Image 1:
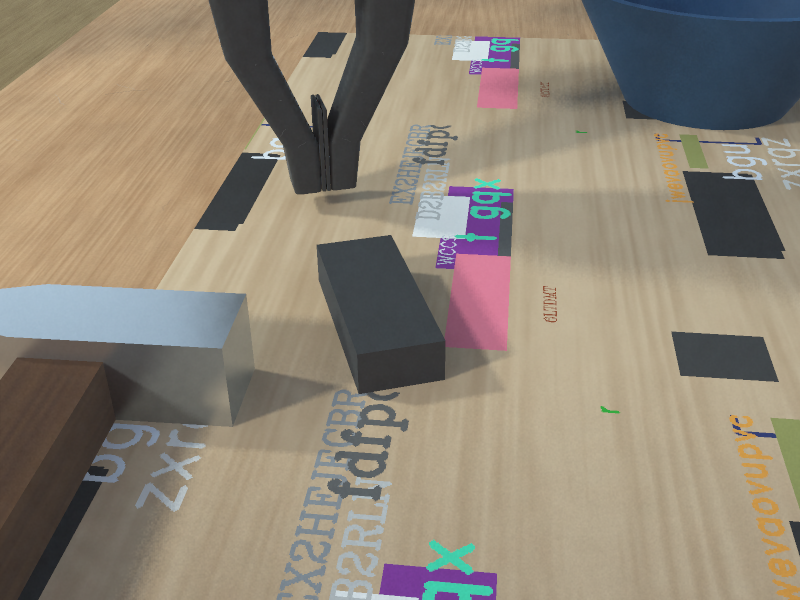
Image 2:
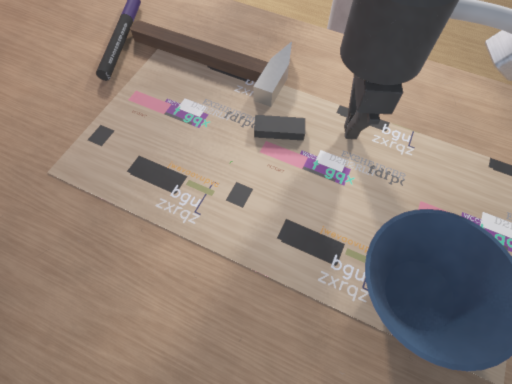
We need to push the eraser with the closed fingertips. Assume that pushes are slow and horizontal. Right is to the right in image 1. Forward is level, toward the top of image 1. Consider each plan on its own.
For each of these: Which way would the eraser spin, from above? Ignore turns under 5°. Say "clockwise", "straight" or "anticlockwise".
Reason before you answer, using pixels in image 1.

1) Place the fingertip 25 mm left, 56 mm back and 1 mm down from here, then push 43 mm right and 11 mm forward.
Center of mass: (376, 307)
Path: (216, 277) to (375, 256)
Looking along the push, its line passes 26 mm left of the center of mass.
Pushing on the left turns it clockwise.
Answer: clockwise

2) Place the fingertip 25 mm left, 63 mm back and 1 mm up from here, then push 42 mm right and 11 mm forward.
Center of mass: (376, 307)
Path: (211, 283) to (371, 261)
Looking along the push, its line passes 20 mm left of the center of mass.
Pushing on the left turns it clockwise.
Answer: clockwise
